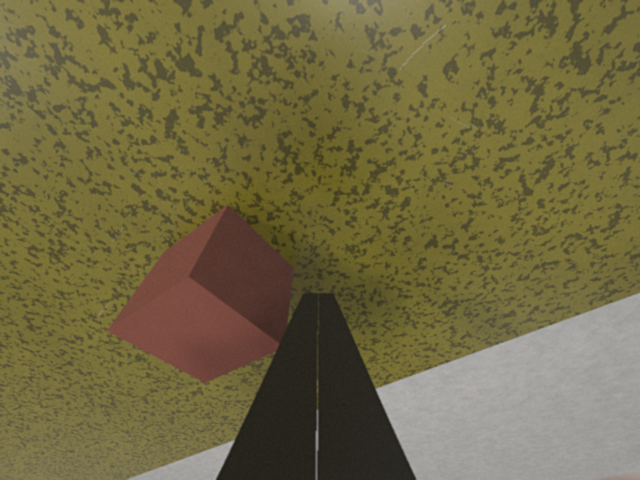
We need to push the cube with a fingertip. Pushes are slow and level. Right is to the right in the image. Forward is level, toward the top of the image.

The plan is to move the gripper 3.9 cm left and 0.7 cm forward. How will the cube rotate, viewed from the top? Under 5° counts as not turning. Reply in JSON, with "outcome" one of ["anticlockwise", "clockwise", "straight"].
{"outcome": "anticlockwise"}
